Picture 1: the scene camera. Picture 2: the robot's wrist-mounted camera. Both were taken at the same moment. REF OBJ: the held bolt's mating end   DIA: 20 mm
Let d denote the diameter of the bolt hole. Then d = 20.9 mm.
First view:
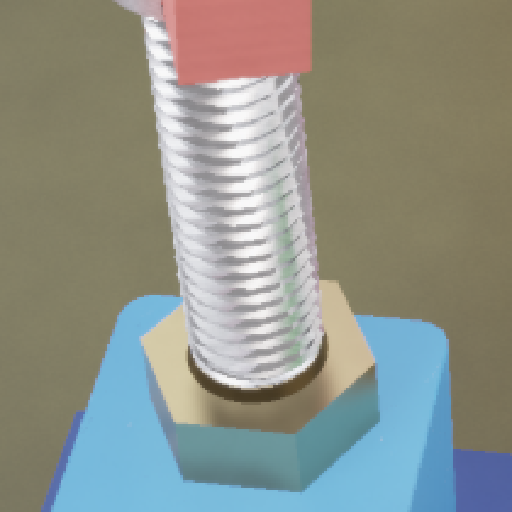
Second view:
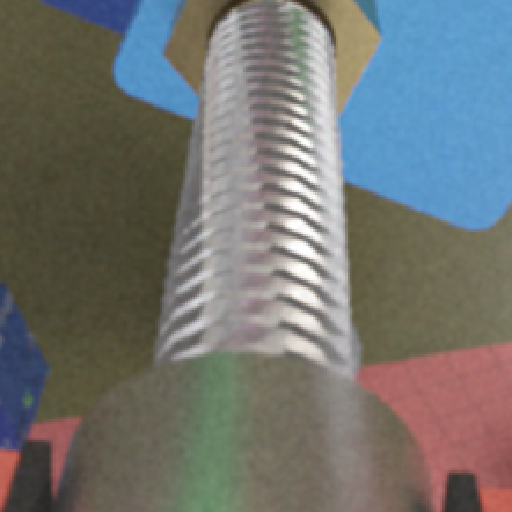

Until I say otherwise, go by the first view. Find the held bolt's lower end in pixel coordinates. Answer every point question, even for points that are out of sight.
(256, 342)

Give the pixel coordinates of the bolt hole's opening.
(257, 350)

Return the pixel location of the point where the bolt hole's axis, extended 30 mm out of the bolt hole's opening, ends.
(240, 205)

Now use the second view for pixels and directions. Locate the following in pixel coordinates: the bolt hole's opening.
(271, 46)

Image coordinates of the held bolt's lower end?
(270, 52)

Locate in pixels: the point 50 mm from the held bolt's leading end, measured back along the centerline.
(258, 278)

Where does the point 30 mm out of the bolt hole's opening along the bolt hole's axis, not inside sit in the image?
(264, 159)

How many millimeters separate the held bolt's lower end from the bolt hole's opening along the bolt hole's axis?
1.7 mm

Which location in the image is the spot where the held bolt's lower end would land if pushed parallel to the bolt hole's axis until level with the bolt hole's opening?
(271, 46)

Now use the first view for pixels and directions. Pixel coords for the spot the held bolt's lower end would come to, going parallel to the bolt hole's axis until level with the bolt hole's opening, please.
(257, 350)
